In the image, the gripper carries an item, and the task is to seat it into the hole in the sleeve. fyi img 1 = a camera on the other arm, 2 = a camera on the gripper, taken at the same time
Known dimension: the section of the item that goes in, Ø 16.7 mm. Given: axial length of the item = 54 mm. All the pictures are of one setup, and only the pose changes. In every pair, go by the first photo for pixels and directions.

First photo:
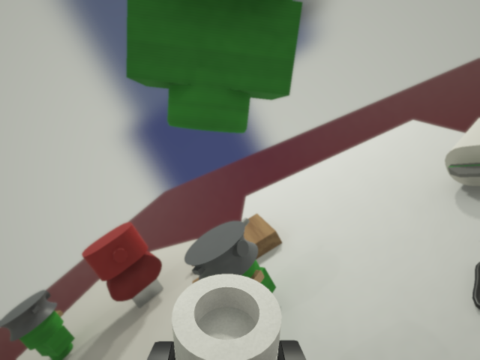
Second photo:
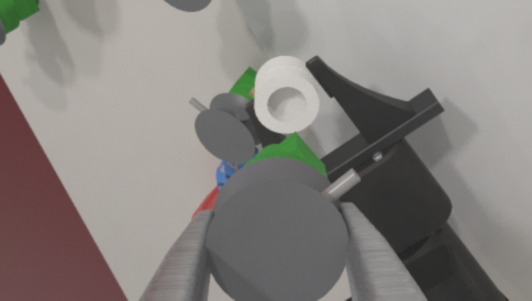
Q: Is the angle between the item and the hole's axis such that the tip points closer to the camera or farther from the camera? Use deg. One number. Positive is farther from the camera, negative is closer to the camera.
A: -9
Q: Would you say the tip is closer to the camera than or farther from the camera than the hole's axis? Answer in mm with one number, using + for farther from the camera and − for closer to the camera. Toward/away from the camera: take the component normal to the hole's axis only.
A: 3.5
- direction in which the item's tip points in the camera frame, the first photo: [-0.10, 0.97, 0.23]
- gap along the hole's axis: 47.7 mm

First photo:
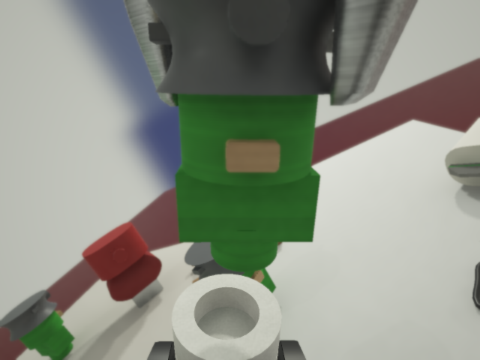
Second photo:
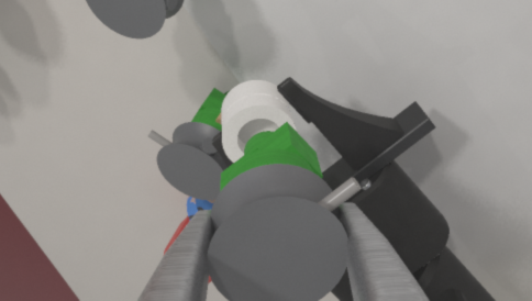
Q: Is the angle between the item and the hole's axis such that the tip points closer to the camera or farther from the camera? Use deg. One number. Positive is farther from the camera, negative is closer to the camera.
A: -3
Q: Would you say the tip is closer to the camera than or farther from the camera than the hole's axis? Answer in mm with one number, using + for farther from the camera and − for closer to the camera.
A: 3.0
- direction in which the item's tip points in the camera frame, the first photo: [-0.01, 0.94, 0.34]
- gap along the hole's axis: 16.6 mm

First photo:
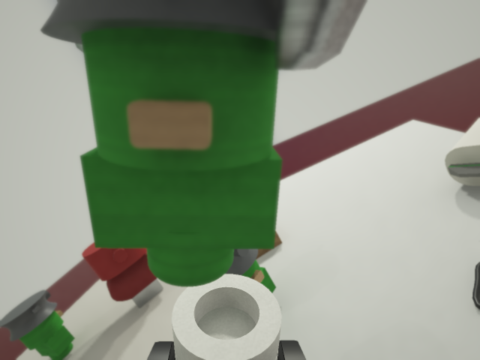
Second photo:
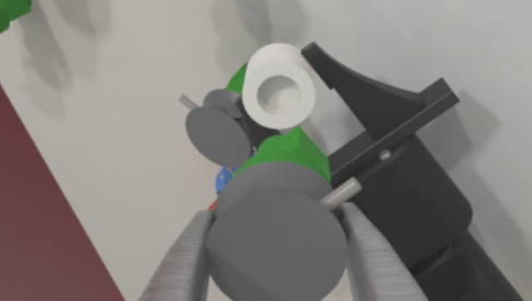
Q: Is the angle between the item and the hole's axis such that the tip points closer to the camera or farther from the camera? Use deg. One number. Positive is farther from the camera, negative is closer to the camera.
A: -2
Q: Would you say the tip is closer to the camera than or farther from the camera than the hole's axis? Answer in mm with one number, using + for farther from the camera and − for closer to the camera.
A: -9.6
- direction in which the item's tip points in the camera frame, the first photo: [-0.03, 0.94, 0.35]
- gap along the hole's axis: 24.3 mm
